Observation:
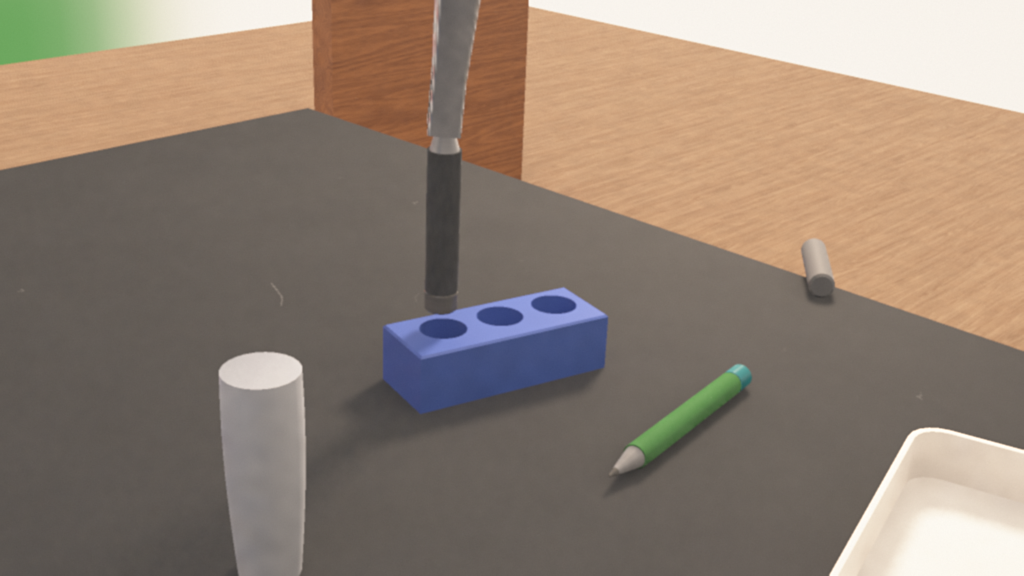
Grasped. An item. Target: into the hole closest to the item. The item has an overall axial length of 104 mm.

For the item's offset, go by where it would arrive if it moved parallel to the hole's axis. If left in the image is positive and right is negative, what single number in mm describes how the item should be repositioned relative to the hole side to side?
-1 mm
